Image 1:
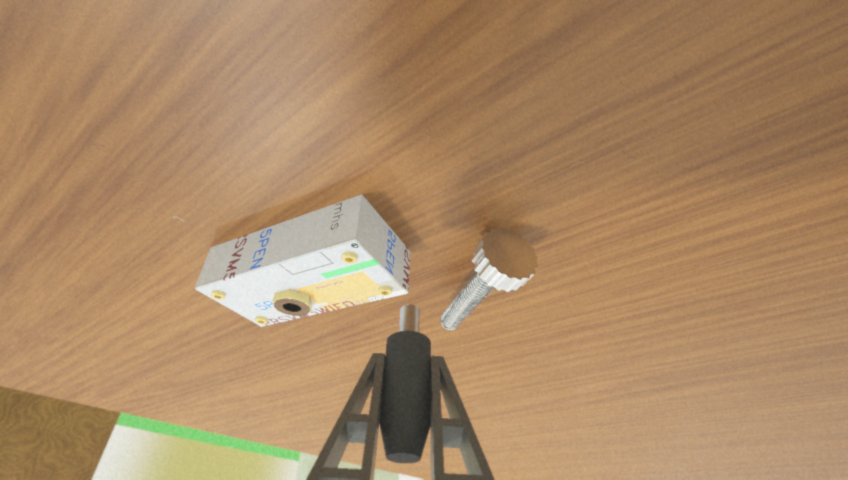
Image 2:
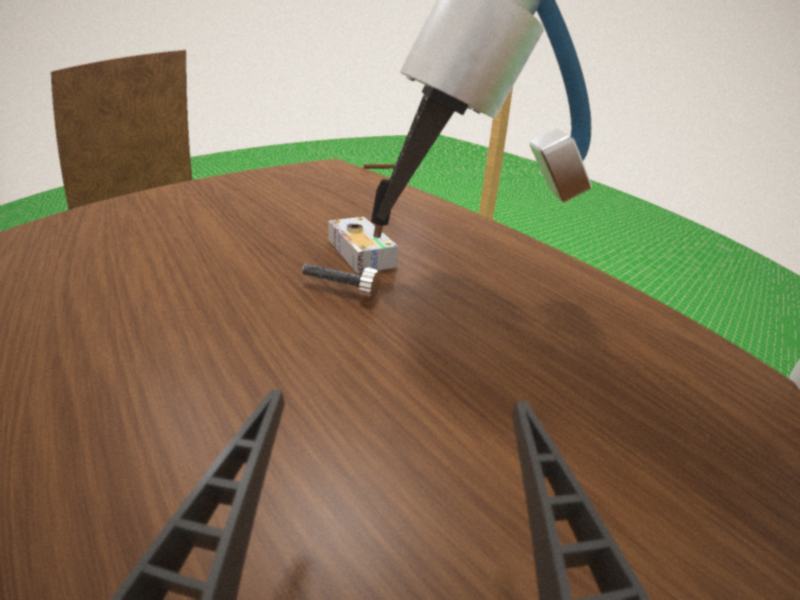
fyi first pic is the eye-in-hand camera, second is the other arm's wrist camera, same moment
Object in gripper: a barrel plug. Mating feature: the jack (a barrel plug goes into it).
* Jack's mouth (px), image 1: [291, 307]
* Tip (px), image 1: [410, 307]
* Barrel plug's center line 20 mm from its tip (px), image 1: [407, 374]
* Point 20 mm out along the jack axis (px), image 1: [278, 365]
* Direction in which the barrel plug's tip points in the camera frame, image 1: [0.04, -0.74, 0.67]
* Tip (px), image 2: [376, 237]
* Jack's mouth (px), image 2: [355, 226]
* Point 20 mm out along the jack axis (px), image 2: [355, 201]
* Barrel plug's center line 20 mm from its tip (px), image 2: [382, 209]
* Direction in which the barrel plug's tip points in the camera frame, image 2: [-0.19, 0.84, 0.51]
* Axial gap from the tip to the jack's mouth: 8.4 mm
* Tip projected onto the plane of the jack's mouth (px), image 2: [376, 248]
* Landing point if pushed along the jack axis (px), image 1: [411, 282]
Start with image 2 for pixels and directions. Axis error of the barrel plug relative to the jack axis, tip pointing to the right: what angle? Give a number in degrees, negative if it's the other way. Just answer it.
-7
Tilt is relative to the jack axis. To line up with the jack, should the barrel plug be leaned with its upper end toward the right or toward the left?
Its upper end should be leaned toward the left.
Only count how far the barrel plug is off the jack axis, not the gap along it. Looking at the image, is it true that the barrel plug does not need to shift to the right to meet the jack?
Yes
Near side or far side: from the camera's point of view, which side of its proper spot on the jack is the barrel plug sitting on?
Near side
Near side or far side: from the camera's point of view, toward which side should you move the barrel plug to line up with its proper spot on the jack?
Far side
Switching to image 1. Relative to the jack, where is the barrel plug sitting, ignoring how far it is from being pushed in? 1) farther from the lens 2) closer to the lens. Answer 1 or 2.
2
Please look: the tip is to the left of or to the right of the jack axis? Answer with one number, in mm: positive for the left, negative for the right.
-35.5
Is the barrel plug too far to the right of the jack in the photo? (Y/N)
Y
